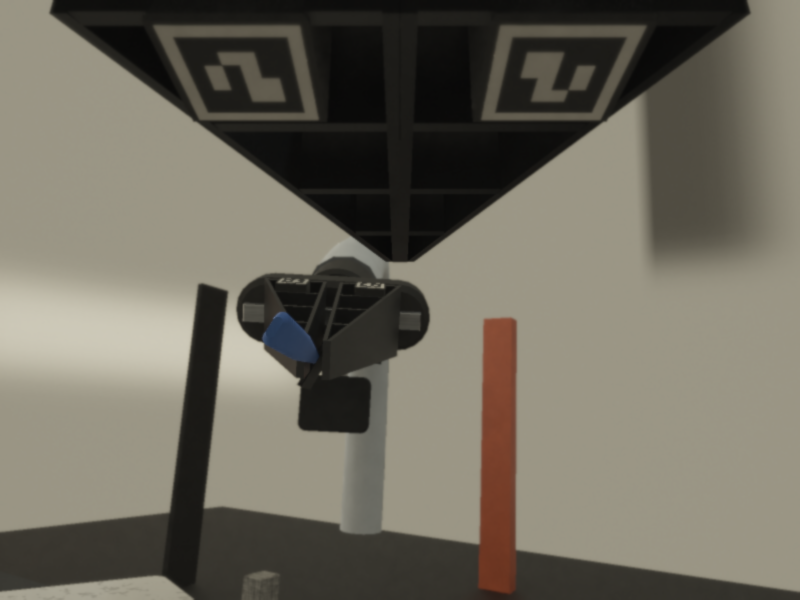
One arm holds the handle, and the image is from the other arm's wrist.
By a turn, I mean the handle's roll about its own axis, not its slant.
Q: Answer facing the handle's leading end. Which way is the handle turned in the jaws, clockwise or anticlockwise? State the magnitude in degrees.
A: 28 degrees clockwise
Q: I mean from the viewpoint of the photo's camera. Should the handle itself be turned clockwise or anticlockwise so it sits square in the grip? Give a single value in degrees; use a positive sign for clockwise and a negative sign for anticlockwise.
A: -28
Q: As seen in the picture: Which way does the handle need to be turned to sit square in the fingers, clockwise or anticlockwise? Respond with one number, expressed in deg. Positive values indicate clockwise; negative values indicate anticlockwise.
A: -28
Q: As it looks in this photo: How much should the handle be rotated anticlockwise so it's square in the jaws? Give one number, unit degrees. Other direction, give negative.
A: +28
